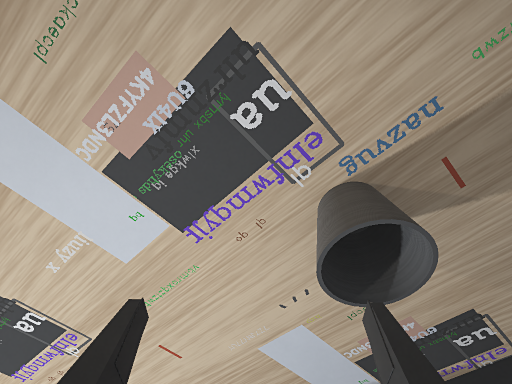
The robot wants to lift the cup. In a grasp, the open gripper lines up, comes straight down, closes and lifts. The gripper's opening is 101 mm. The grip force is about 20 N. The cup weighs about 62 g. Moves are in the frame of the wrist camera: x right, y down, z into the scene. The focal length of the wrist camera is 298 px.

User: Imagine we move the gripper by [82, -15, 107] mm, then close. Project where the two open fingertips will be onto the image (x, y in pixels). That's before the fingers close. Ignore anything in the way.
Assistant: [293, 238] and [416, 239]

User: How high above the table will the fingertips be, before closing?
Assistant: 41 mm

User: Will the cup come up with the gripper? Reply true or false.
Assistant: true

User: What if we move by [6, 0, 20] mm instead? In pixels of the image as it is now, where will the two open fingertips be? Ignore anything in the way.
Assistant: [170, 293] and [361, 295]

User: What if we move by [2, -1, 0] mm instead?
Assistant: [149, 305] and [368, 308]

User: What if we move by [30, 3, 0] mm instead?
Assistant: [211, 313] and [430, 316]
